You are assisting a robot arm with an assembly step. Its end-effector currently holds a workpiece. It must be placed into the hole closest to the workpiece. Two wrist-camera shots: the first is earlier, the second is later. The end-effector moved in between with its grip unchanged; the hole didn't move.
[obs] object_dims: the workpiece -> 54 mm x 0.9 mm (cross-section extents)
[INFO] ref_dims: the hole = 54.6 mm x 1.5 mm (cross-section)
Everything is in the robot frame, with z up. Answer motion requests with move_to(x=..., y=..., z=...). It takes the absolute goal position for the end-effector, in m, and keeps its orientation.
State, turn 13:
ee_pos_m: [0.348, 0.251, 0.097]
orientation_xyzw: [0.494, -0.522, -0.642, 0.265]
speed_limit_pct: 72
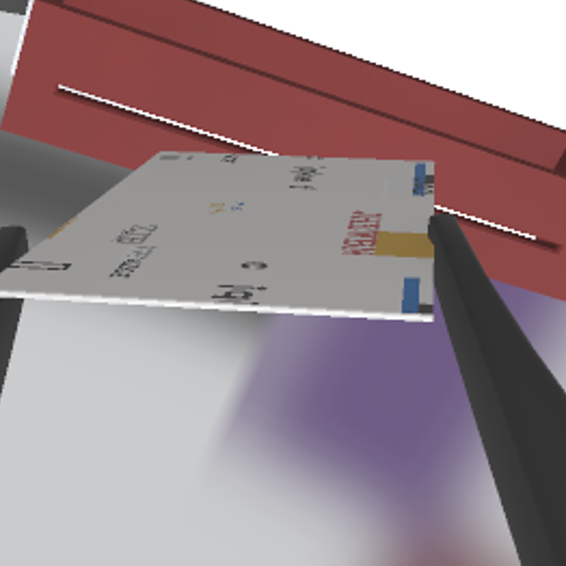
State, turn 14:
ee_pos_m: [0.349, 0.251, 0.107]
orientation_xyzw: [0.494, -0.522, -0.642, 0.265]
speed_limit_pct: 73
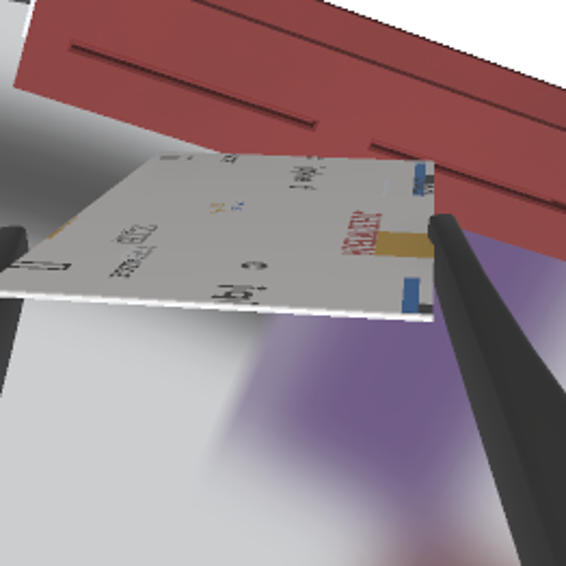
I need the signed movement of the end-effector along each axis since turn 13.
[0.001, 0.000, 0.010]
